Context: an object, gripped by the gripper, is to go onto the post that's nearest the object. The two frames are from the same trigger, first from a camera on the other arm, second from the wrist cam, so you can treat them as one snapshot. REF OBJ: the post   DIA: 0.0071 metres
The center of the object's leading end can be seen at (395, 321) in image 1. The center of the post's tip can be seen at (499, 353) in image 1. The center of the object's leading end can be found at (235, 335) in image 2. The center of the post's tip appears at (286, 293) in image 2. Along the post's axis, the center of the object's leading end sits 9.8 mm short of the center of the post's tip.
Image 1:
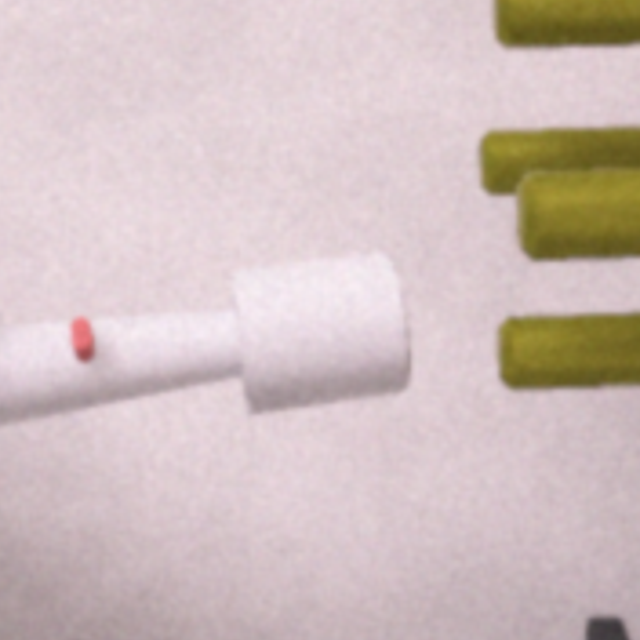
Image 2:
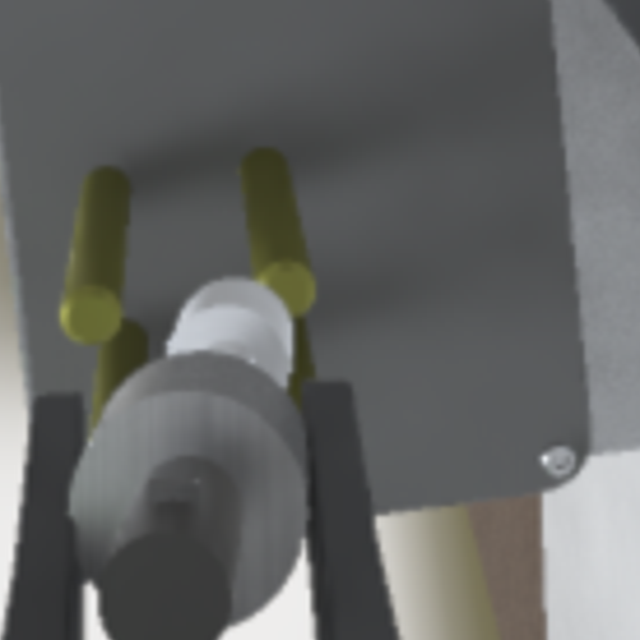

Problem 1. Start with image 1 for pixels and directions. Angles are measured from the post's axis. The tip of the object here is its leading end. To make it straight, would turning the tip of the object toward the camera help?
Yes
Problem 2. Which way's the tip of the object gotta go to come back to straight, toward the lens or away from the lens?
Toward
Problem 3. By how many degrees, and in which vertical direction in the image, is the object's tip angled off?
6° up
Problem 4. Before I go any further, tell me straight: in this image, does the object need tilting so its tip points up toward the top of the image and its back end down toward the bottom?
No
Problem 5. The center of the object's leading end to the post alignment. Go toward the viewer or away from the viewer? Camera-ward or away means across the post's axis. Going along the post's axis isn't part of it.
away
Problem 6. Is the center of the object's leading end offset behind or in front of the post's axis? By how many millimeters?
5 mm in front
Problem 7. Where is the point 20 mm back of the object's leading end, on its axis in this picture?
(169, 352)
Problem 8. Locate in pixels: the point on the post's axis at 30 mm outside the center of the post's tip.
(179, 365)
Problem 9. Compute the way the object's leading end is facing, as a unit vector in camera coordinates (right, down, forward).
[0.97, -0.11, 0.19]
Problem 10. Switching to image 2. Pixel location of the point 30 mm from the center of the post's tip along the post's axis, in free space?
(306, 405)
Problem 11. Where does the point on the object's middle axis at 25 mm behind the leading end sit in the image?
(218, 399)
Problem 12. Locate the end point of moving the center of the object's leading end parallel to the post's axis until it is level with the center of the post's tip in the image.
(232, 302)
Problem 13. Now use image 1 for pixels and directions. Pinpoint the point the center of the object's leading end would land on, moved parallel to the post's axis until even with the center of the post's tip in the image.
(504, 318)
